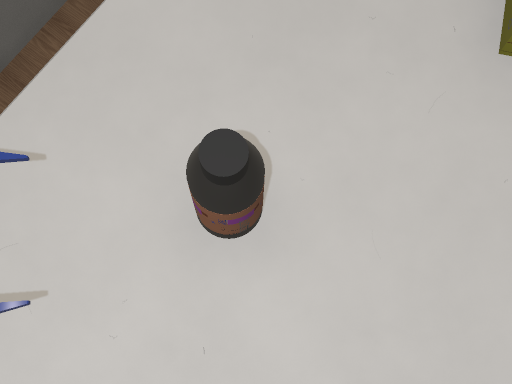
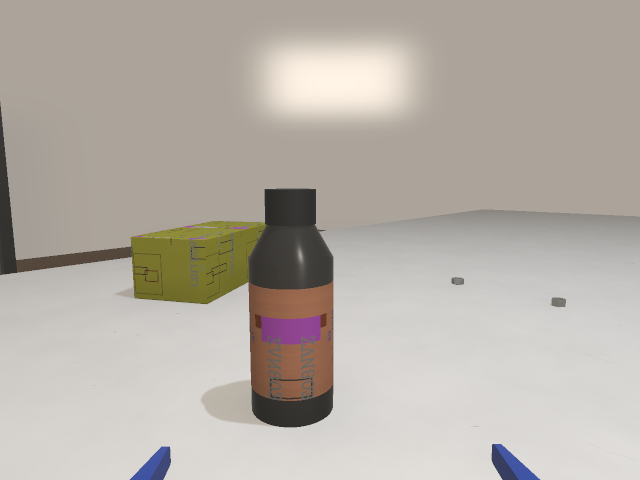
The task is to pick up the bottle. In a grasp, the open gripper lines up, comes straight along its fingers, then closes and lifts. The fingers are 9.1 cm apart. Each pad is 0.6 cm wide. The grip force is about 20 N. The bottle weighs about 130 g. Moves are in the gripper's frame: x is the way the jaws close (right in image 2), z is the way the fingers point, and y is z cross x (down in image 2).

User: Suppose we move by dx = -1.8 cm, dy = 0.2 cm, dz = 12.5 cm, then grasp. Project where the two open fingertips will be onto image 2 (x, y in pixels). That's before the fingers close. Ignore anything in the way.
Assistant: (210, 320) and (371, 319)

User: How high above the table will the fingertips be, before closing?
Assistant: 5.2 cm

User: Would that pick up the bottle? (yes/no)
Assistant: yes

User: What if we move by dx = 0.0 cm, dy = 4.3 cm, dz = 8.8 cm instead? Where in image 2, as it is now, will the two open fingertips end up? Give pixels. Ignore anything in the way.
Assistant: (233, 423) and (416, 421)

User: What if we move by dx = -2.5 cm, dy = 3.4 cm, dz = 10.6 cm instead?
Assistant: (191, 389) and (362, 388)

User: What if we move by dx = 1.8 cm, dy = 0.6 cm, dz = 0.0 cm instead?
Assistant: (235, 474) and (553, 471)

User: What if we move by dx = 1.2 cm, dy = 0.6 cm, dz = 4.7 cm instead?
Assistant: (241, 393) and (473, 392)

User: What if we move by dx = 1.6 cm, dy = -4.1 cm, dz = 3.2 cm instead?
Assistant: (241, 284) and (507, 283)
